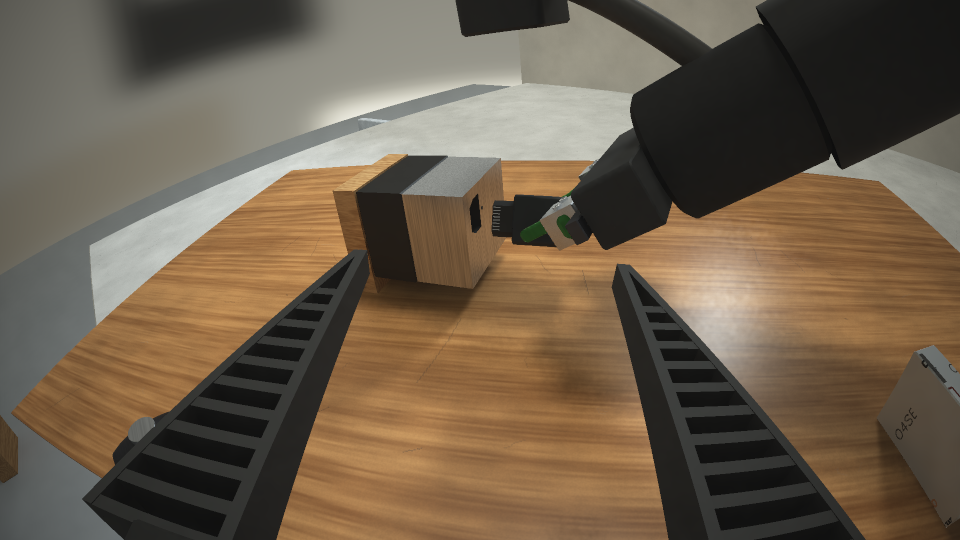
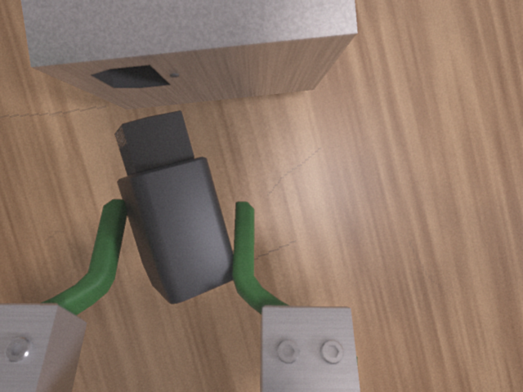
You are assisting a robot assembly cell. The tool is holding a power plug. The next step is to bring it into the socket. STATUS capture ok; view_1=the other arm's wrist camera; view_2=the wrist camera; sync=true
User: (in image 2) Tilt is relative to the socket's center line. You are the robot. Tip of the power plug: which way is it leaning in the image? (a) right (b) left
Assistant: b

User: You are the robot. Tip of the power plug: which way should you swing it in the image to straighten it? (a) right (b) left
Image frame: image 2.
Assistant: a

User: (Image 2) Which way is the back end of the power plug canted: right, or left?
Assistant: It's canted right.

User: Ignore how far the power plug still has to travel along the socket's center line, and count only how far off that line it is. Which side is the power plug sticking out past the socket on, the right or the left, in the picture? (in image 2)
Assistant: right

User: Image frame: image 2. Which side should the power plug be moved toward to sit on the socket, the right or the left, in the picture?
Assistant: left

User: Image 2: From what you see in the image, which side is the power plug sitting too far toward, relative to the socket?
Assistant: The right

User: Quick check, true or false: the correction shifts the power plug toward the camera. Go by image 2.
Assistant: True
